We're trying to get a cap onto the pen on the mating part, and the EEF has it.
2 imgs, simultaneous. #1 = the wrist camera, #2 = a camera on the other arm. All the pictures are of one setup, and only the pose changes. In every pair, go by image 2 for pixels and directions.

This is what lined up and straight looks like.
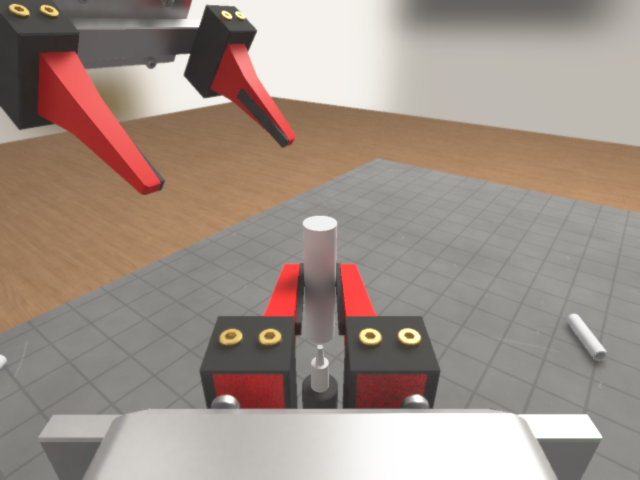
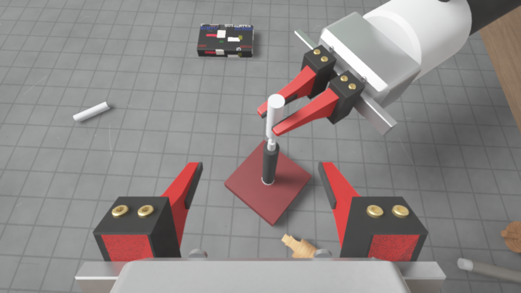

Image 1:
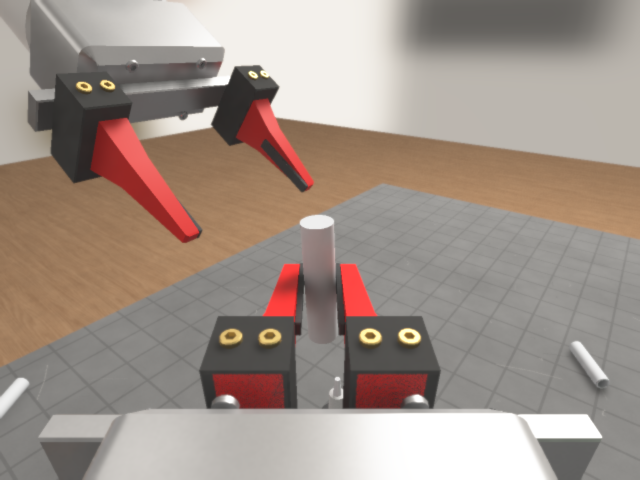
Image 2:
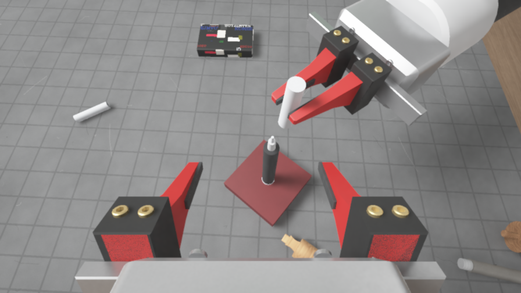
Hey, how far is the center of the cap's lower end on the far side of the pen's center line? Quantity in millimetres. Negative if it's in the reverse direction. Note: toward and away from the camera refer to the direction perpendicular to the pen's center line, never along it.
0
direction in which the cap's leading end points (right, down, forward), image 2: [-0.05, 0.39, 0.92]

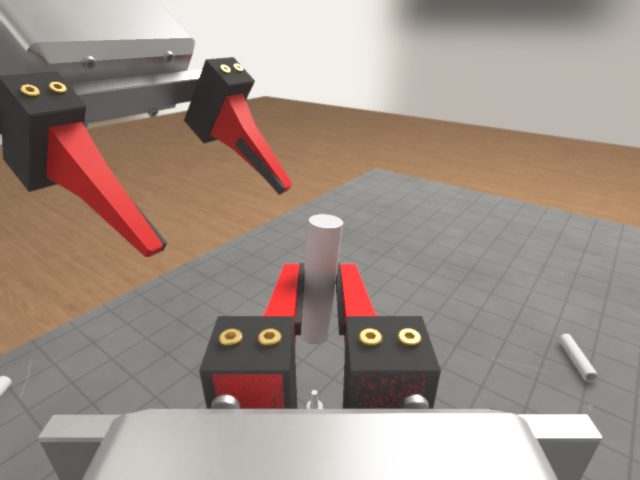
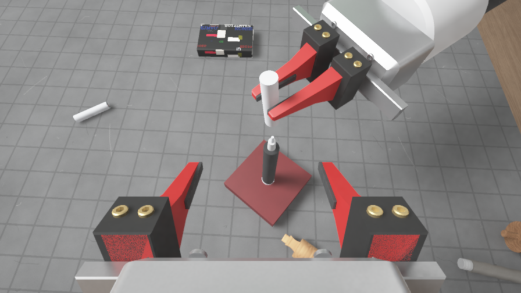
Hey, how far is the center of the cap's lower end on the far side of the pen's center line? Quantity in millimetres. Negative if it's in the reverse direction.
-1
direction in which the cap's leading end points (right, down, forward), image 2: [0.08, 0.46, 0.89]

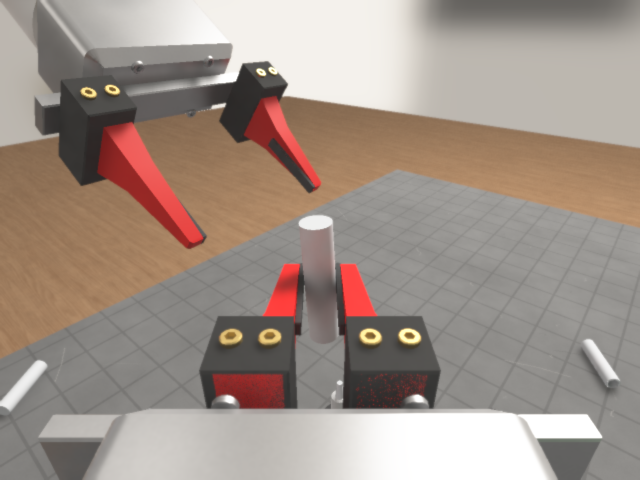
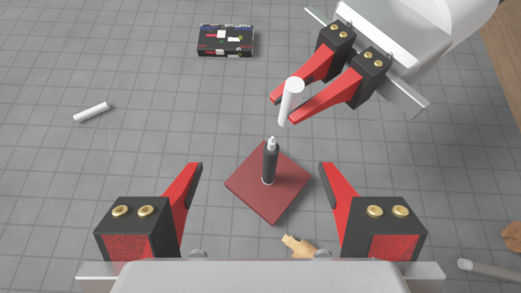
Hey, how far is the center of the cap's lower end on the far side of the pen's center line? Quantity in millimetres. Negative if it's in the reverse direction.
-1
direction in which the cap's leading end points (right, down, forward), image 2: [-0.03, 0.36, 0.93]
